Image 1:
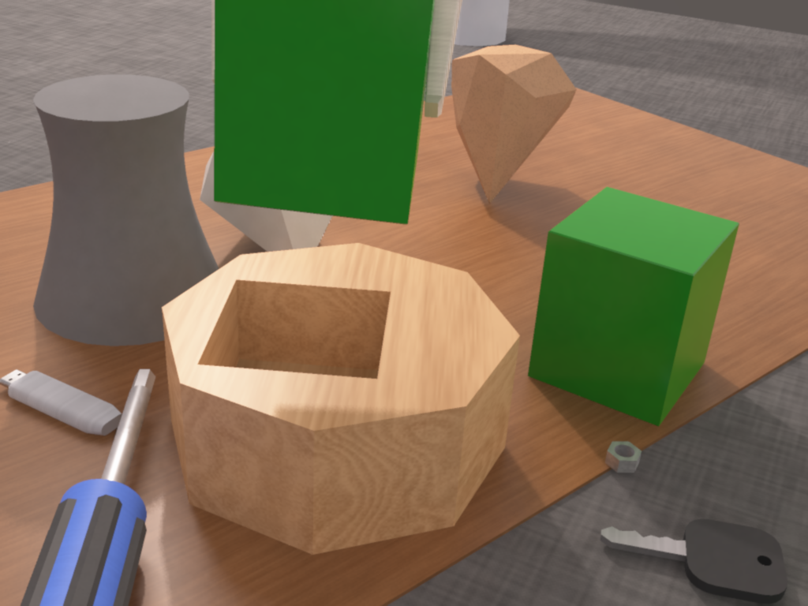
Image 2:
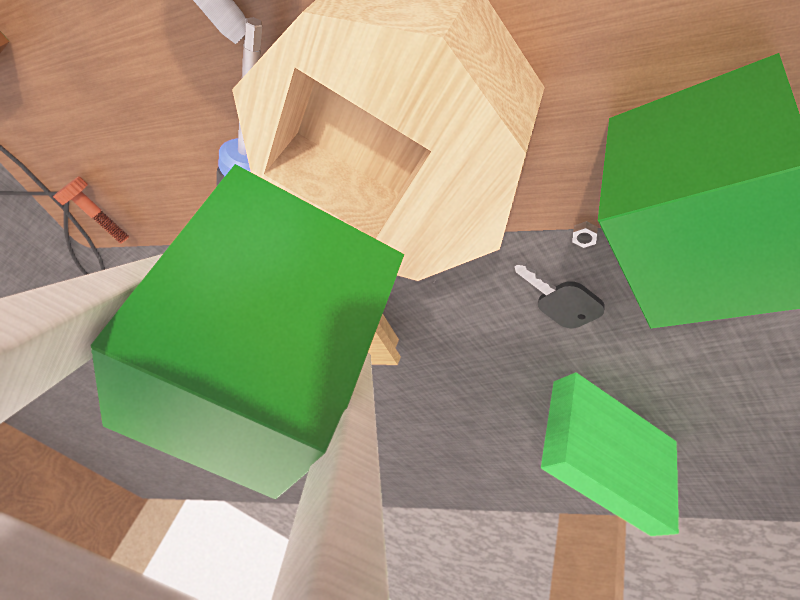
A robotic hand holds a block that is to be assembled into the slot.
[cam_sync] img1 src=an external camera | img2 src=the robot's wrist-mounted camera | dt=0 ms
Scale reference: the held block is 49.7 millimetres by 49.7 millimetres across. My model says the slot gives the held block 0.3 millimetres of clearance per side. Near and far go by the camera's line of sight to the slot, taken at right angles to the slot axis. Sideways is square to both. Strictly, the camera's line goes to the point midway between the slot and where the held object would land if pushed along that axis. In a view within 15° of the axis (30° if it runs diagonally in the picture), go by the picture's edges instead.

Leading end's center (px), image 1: (323, 178)
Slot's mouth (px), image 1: (301, 325)
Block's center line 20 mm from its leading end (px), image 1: (328, 108)
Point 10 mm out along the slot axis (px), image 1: (301, 296)
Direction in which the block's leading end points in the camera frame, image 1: [-0.10, 0.87, 0.48]
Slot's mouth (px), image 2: (340, 163)
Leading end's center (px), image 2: (299, 260)
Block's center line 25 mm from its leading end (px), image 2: (263, 325)
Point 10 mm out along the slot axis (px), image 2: (329, 180)
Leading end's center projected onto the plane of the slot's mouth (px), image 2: (356, 170)
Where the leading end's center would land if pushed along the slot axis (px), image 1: (321, 324)
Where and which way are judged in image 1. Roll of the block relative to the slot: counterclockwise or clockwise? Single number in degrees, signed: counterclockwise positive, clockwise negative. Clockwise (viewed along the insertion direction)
0
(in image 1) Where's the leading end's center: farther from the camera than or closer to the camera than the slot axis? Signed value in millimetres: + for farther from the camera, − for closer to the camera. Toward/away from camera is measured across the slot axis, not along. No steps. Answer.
0.5
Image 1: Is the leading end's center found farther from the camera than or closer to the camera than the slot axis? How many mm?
0.5 mm farther
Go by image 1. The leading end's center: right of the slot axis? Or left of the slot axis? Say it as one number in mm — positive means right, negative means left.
6.2
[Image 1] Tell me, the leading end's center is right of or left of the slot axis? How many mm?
6.2 mm right
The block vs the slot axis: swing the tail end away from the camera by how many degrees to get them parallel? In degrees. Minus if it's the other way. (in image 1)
0
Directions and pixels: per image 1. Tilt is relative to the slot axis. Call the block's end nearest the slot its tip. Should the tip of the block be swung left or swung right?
It should be swung right.
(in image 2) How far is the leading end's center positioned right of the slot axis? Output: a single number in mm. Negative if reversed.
5.9
